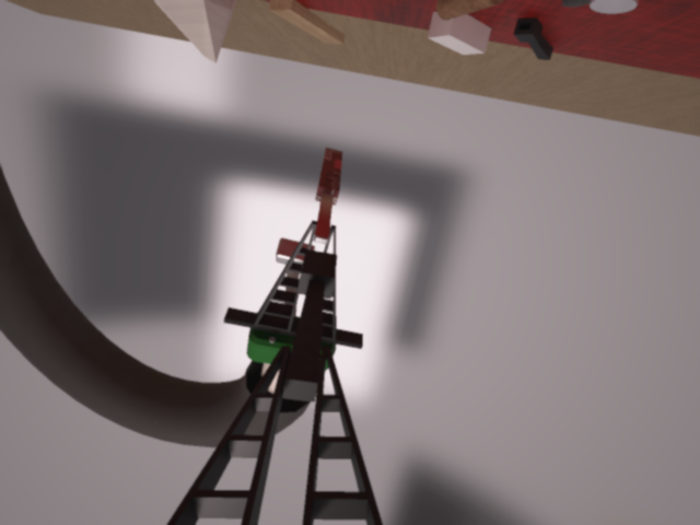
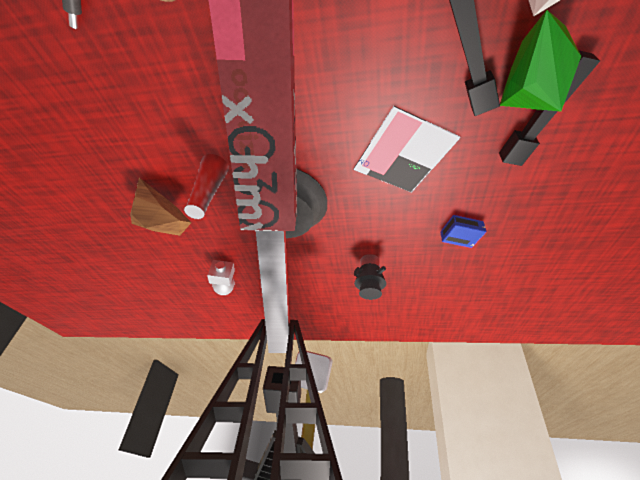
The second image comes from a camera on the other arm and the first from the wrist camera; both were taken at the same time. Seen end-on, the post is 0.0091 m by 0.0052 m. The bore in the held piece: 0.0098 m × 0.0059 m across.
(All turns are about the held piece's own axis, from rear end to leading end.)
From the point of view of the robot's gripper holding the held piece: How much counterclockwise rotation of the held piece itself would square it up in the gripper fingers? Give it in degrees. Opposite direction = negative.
9
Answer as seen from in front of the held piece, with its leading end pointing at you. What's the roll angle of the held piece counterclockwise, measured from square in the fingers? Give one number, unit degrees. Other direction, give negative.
9
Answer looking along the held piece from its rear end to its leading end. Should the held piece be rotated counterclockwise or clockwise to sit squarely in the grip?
counterclockwise
